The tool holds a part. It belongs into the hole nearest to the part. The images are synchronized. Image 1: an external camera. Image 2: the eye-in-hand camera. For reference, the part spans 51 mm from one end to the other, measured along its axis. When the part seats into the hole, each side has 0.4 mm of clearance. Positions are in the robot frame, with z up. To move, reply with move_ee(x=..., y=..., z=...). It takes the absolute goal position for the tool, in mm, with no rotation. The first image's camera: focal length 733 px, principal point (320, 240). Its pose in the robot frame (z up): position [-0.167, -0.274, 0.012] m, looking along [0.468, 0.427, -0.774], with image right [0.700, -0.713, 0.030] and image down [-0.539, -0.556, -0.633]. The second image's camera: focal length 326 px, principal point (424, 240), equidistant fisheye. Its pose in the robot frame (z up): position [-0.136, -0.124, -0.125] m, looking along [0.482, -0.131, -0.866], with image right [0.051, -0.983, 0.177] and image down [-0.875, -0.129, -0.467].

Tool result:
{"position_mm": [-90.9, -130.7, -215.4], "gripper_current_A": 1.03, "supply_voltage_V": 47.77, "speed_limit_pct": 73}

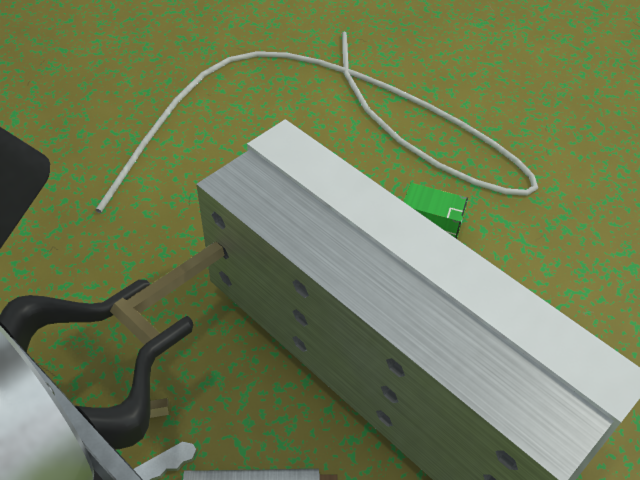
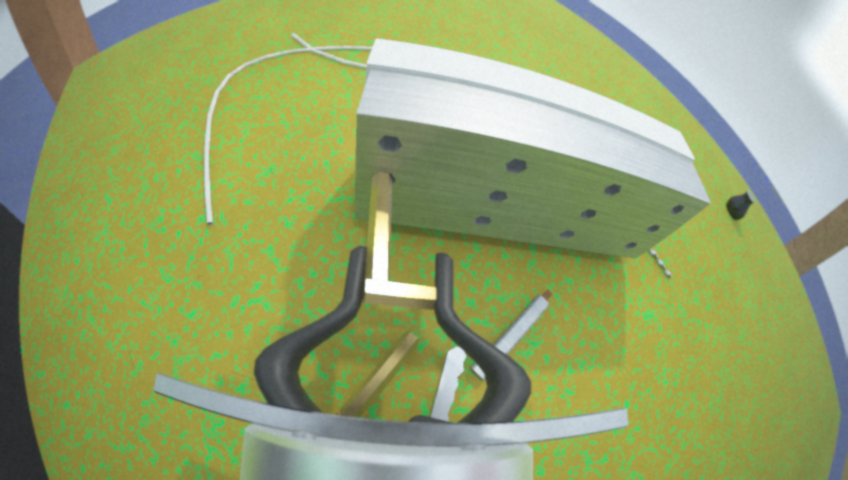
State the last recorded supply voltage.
47.77 V
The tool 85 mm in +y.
move_ee(x=-90.9, y=-45.7, z=-215.4)
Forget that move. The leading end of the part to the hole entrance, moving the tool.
move_ee(x=-90.3, y=-131.8, z=-216.3)
